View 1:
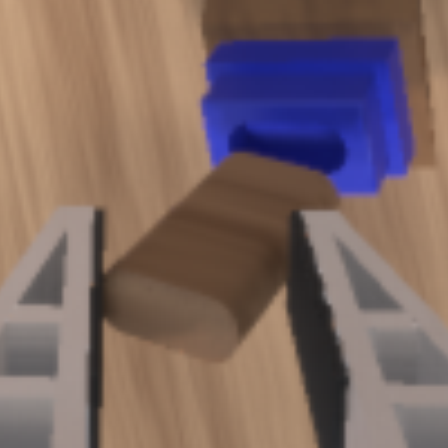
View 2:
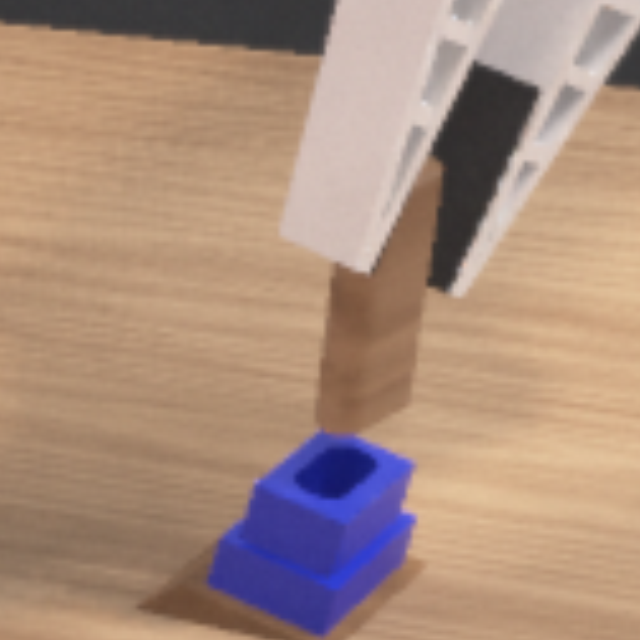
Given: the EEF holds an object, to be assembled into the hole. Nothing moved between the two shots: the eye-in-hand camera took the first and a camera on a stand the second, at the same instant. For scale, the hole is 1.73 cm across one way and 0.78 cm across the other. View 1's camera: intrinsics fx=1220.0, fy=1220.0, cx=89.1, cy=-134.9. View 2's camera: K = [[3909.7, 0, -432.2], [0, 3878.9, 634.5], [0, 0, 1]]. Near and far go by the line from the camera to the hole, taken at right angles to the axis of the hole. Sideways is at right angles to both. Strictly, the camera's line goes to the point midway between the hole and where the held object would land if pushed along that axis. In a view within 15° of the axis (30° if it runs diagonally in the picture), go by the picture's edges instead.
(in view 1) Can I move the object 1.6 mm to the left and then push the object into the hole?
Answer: Not yet. Swing the object's tail end 6.8° to the right and 4.3° further from the camera, pivoting on its tip. Roll it 11.8° anticlockwise, as seen from its tail end. Then make that move, and push it straight in.

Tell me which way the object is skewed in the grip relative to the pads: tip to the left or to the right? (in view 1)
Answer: right
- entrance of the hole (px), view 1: (286, 148)
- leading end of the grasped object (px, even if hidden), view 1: (279, 186)
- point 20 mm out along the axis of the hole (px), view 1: (244, 224)
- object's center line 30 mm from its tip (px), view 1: (188, 288)
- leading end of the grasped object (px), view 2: (361, 413)
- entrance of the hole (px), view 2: (336, 471)
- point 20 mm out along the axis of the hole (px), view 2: (373, 349)
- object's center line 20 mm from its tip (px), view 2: (378, 285)
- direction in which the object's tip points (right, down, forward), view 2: [-0.01, 0.84, 0.54]
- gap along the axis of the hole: 9.3 mm
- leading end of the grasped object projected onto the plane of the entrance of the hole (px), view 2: (344, 469)
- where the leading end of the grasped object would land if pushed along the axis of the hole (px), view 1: (297, 152)
